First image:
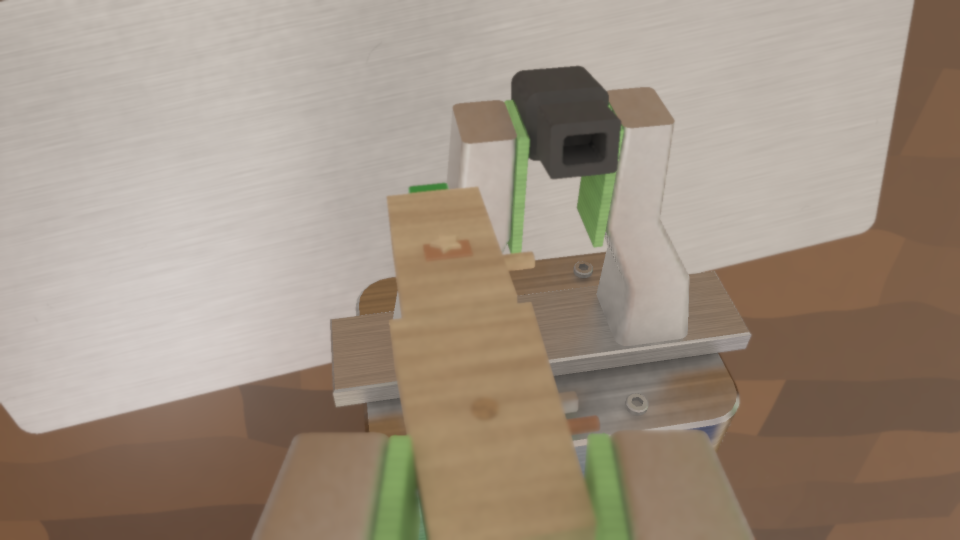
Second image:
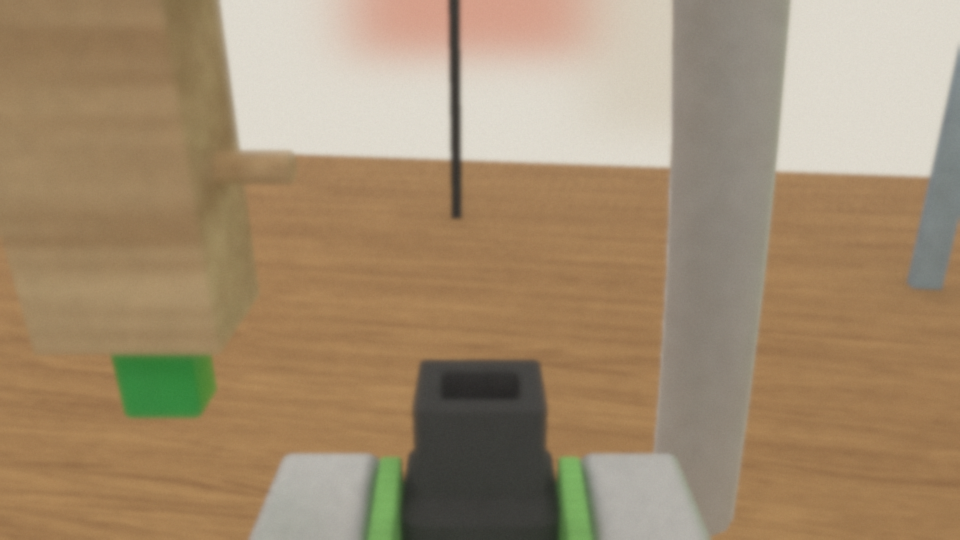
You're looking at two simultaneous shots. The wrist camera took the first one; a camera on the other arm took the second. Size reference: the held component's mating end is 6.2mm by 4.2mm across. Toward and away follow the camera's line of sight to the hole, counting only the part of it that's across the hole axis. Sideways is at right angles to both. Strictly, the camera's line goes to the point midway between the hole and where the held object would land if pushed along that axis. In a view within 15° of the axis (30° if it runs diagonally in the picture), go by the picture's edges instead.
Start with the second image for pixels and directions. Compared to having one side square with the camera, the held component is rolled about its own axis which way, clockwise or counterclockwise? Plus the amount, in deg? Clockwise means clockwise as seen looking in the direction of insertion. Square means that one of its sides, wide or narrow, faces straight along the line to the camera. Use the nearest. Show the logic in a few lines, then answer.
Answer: Across its leading end, its midline runs from (135, 403) to (210, 403)
Square to the camera, that would run from (131, 413) to (212, 394)
So it's rolled about 27° clockwise
Answer: 27° clockwise
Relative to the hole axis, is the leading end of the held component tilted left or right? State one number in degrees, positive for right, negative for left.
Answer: 1
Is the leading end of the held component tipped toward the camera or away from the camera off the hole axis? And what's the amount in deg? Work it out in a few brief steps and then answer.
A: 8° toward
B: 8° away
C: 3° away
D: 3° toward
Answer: If it were straight, the held component would be seen about 62° from end-on
It's seen about 59° from end-on
Its back end leans 62 - 59 = 3° toward the camera, so its leading end points away from the camera
Answer: C
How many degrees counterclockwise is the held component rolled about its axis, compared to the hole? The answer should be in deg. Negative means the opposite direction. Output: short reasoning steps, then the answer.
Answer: Across its leading end, its midline runs from (135, 403) to (210, 403)
Matched to the hole, that would run from (135, 403) to (210, 403)
So it's rolled about 0°
Answer: 0
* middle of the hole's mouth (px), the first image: (585, 149)
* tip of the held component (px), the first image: (428, 195)
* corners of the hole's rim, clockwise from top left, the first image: (564, 136), (607, 132), (605, 162), (562, 166)
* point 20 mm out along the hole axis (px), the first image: (628, 209)
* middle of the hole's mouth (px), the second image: (480, 383)
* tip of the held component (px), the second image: (172, 403)
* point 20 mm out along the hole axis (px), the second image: (480, 161)
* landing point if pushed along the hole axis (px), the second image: (174, 412)
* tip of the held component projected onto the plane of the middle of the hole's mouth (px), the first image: (427, 193)
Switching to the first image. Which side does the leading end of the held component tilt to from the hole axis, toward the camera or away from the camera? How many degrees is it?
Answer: 3° toward
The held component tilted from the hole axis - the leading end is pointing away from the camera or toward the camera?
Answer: toward
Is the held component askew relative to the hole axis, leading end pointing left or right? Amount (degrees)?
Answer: 1° right
